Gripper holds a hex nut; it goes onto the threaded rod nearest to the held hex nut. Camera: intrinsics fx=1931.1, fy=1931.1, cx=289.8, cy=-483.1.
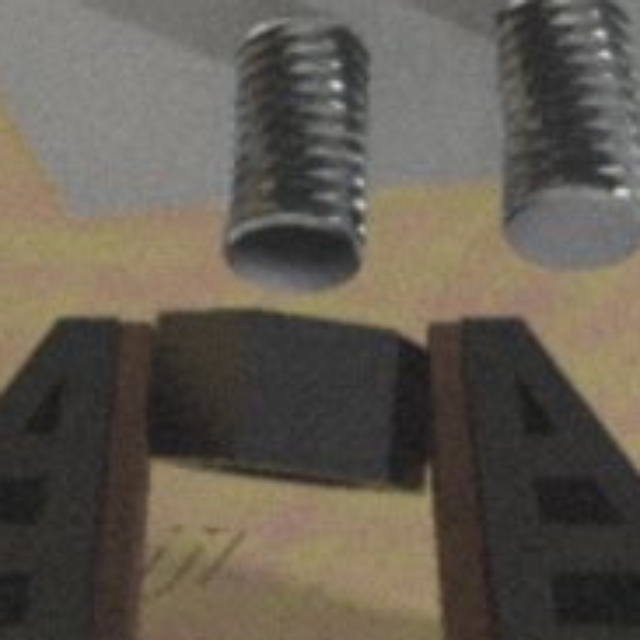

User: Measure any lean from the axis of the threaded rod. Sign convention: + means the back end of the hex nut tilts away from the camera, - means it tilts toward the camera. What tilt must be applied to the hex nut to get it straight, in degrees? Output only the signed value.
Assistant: -21

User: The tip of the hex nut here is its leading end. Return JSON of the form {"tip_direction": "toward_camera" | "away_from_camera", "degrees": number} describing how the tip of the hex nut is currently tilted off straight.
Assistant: {"tip_direction": "toward_camera", "degrees": 21}

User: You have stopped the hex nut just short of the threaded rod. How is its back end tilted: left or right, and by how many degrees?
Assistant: Left, 3°

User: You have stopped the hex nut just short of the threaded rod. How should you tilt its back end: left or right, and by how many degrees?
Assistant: Right, 3°

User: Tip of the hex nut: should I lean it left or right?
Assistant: Left.
